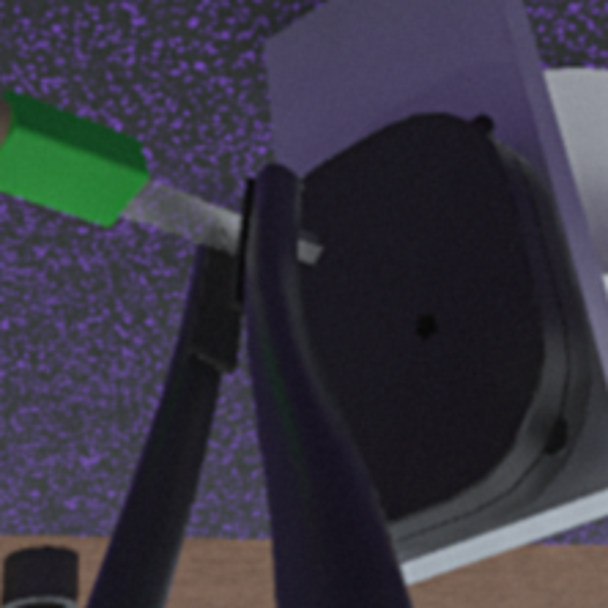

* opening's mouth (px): (426,325)
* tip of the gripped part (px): (312,250)
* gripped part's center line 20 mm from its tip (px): (187,205)
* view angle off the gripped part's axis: 52°
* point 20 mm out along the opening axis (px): (334,281)
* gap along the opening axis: 23.8 mm
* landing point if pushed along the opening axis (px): (423,305)

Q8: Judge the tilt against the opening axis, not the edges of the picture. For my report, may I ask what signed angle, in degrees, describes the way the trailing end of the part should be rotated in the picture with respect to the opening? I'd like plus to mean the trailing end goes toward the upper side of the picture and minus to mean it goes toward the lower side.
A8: +5°

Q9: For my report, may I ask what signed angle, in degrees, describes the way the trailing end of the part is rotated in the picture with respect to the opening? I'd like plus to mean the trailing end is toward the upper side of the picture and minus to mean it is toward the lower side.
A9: -5°

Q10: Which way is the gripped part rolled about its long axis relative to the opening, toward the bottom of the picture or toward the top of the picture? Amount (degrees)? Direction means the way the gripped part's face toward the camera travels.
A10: Unclear from this view: probably between 35° up and 4° up. I'd look again from closer, or from another side.

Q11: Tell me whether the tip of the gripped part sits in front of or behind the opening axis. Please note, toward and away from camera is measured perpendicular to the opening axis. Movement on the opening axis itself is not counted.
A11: behind

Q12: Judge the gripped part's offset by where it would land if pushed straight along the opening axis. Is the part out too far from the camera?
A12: Yes

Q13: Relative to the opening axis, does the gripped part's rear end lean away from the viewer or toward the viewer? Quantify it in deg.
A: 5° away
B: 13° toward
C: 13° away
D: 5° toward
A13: A

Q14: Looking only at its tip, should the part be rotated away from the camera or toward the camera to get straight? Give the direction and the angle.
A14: Away from the camera, 5°
